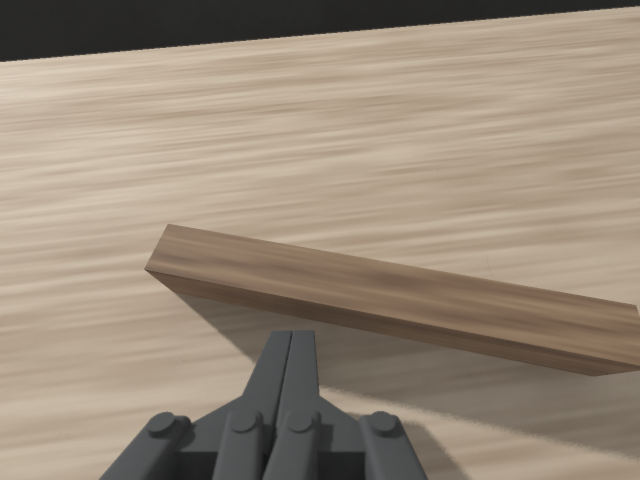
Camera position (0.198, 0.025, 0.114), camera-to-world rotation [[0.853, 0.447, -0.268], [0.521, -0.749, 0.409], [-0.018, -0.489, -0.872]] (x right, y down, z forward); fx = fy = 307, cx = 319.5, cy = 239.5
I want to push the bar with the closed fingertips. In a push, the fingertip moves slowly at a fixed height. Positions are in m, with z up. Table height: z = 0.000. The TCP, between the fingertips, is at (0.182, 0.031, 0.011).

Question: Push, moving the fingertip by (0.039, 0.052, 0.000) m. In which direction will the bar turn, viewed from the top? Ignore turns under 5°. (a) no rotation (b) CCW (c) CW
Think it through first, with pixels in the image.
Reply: The push goes from (293, 362) to (469, 288).
In the image, it goes mostly right.
The center of mass is at (374, 297).
The push's line passes below the center of mass.
Pushing right, below the center of mass, turns it counterclockwise.
Answer: b

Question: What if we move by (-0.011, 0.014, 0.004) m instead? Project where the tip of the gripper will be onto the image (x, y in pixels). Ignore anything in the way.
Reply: (287, 303)
